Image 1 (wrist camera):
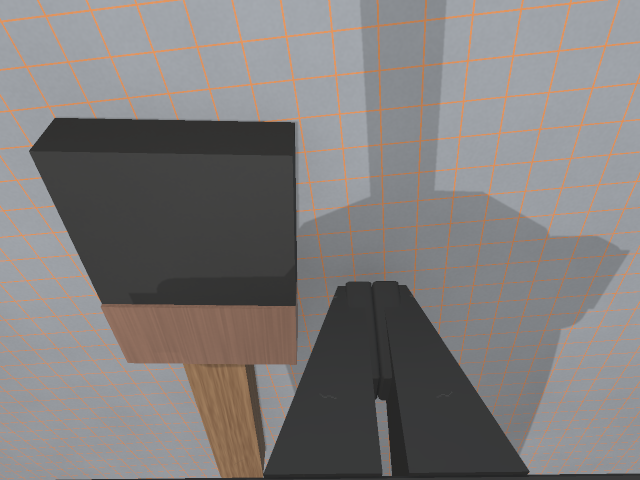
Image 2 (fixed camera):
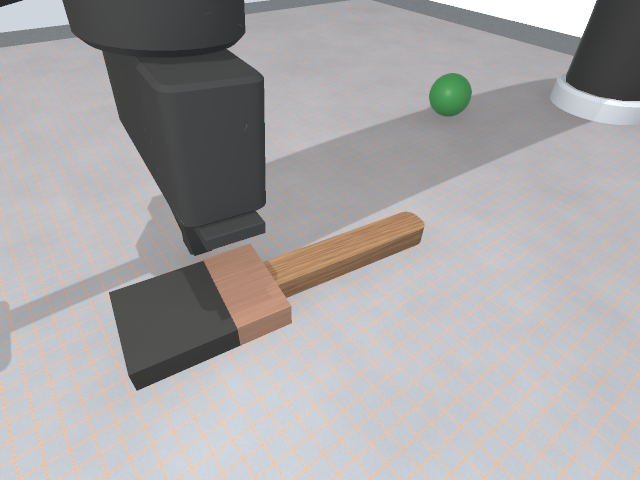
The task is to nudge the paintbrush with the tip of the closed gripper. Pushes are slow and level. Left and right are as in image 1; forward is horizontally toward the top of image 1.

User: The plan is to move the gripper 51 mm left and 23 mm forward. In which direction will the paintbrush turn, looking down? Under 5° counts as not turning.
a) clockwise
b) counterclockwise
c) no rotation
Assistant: b

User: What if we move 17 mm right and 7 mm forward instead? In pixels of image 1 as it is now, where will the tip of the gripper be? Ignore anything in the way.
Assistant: (441, 276)

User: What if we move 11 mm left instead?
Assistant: (329, 294)
